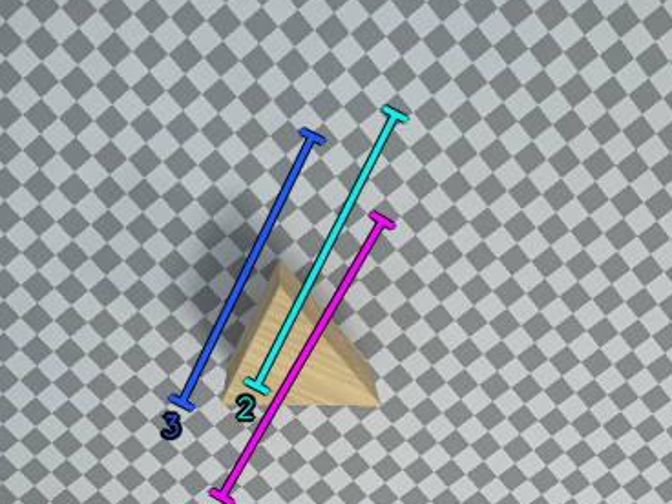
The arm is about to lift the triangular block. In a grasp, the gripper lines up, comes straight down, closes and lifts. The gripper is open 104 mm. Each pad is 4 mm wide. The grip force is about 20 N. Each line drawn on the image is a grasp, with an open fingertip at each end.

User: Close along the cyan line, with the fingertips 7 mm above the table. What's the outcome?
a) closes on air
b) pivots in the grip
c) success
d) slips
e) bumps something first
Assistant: c
